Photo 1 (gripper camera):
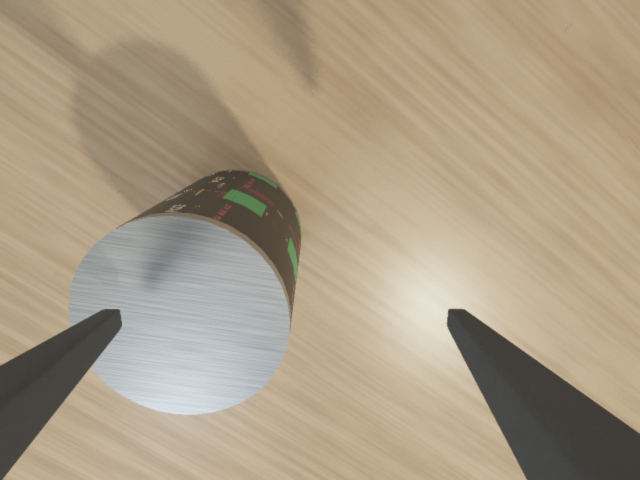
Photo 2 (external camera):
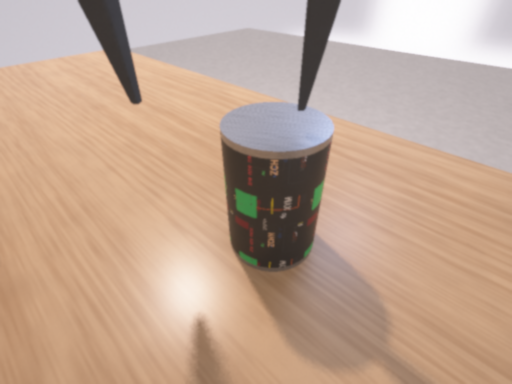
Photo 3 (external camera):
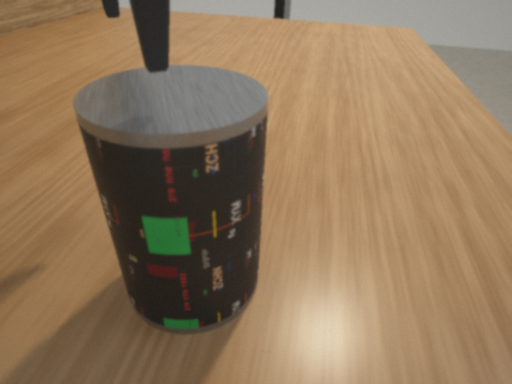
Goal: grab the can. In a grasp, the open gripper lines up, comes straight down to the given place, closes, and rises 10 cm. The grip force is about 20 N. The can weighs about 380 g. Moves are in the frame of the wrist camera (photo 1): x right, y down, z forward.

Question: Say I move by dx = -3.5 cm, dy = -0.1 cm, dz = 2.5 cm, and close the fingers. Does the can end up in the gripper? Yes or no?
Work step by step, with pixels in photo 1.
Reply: Open fingertips: [57, 303] and [329, 302]
Their height above the table: 9.9 cm
Way in: clear.
The fingers overlap it by 1.1 cm from their tips.
Width at the pads: 7.3 cm
Once gripped, the pads press on it head-on.
Weight: about 380 g
Center of mass: [217, 265], 0.2 cm horizontally from the middle of where it's gripped
The pads can hold that.
Answer: Yes

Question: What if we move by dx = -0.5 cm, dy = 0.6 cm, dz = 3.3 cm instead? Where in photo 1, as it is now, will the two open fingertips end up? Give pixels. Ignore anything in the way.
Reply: [148, 318] and [407, 318]

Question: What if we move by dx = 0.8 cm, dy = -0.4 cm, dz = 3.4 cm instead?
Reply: [183, 291] and [440, 290]

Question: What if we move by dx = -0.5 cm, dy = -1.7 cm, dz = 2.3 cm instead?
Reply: [139, 257] and [415, 256]

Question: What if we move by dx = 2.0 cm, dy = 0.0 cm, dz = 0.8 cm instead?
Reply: [197, 312] and [502, 312]
